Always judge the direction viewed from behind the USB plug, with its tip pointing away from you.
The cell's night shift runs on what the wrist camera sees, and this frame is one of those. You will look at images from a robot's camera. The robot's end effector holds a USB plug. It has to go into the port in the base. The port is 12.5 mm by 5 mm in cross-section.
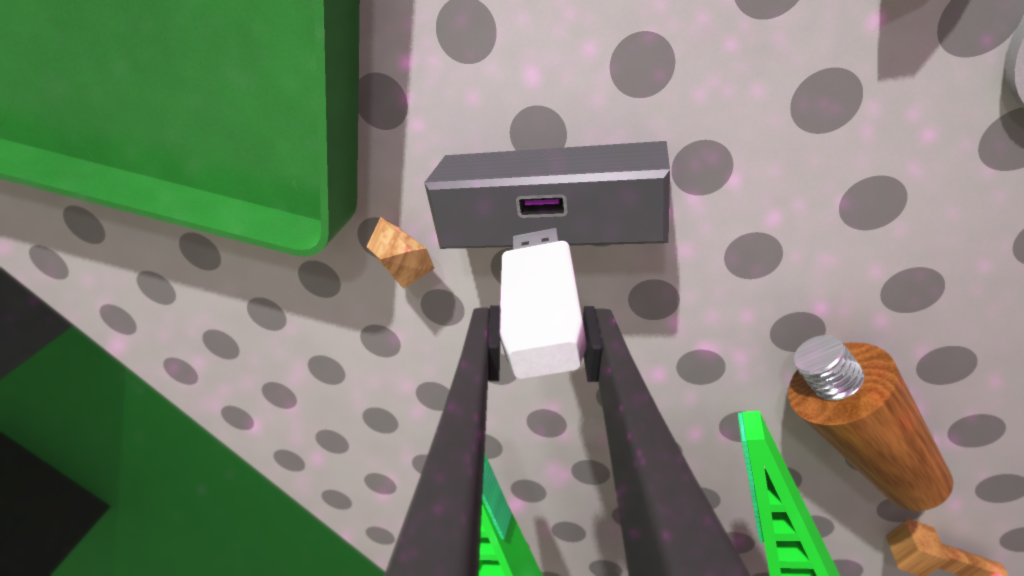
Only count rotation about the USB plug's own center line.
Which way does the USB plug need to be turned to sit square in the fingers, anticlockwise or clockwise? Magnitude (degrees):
clockwise, 13°
